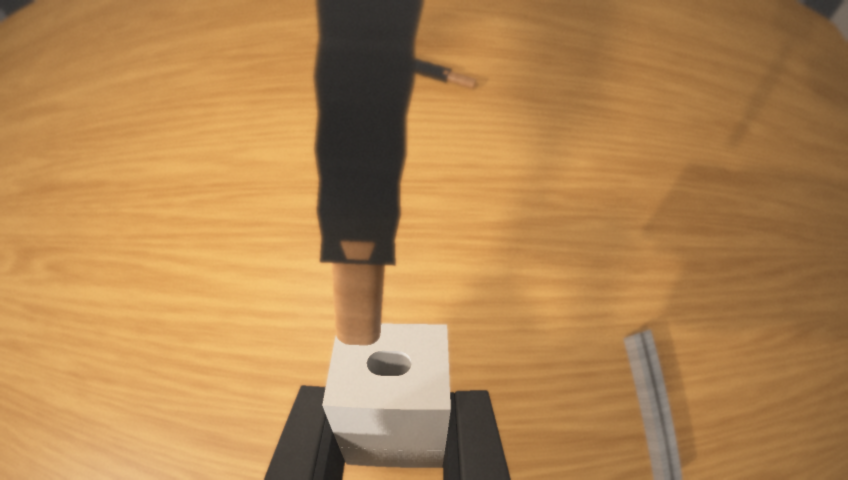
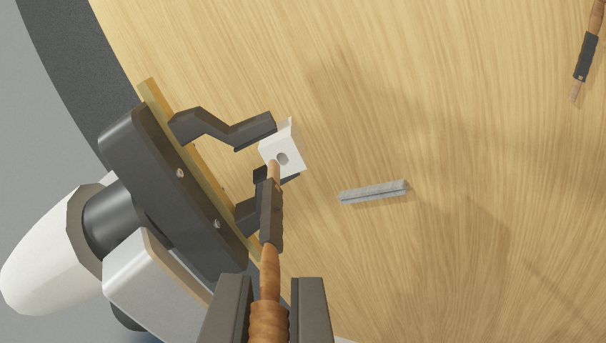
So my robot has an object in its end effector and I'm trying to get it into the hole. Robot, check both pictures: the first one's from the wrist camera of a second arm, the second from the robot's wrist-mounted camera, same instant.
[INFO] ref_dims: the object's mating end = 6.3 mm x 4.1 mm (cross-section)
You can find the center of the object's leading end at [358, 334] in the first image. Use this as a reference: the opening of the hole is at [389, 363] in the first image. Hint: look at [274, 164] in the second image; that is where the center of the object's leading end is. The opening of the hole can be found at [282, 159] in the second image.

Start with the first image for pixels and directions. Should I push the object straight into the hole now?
No. Tilt the object's back end 5.9 deg left, pivoting on its tip. Twist it 4.6 deg clockwise, as seen from its back end. Shift the object 4.0 mm right and 1.2 mm to the far side. Then slide it straight in.

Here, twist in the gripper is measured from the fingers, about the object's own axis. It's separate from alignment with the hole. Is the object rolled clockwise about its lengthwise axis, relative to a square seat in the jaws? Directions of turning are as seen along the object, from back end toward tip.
No
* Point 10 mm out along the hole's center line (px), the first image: [385, 322]
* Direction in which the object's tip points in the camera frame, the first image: [-0.11, 0.78, 0.62]
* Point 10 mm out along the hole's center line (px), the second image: [281, 170]
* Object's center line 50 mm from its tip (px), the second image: [270, 259]
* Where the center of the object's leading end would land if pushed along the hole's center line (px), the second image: [275, 154]
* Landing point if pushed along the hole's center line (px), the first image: [364, 372]
